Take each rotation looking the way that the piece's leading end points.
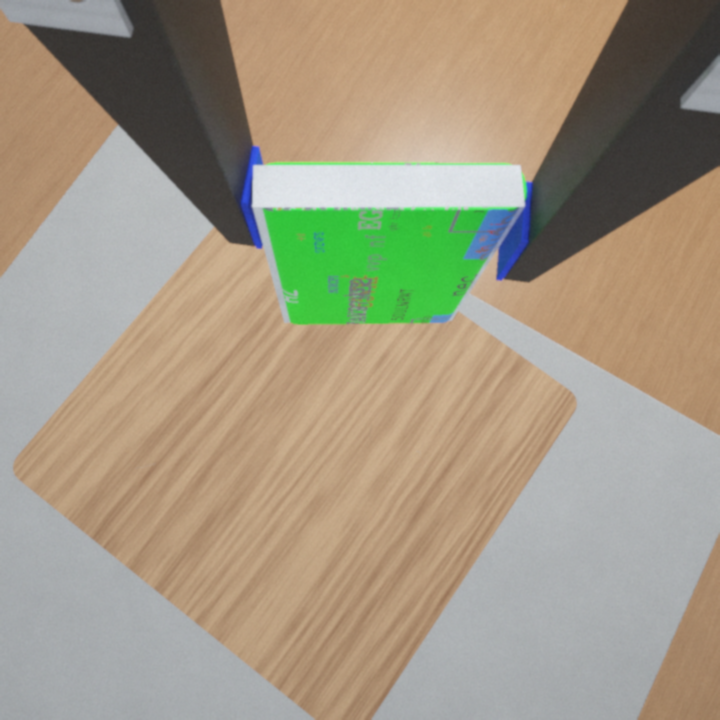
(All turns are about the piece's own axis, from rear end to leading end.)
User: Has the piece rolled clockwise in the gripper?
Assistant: No
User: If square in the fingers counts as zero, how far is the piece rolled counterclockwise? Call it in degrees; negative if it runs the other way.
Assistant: 9
